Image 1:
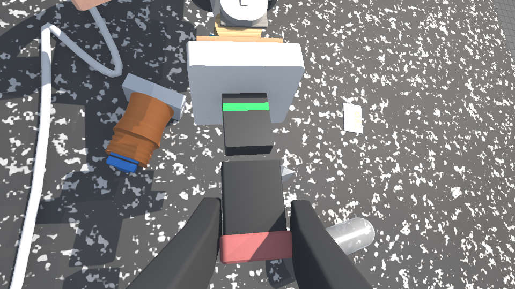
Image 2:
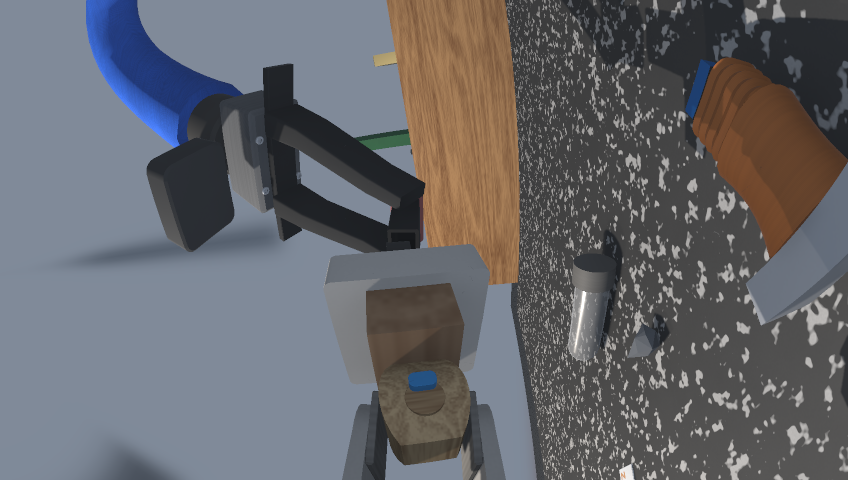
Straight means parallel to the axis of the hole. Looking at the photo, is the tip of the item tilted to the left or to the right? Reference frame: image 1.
To the right.

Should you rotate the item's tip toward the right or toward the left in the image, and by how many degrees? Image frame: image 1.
Toward the left, 2°

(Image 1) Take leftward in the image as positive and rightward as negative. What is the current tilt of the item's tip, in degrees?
-2°

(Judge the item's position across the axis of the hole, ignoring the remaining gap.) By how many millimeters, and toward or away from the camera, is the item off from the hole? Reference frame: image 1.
1.8 mm toward the camera.

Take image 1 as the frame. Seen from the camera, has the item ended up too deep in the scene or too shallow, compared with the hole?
Too shallow

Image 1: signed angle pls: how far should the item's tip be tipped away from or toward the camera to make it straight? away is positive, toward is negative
+9°

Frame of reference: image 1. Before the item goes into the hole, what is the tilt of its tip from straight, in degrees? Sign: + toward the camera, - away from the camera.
+9°

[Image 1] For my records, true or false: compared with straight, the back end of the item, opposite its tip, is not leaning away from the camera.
False
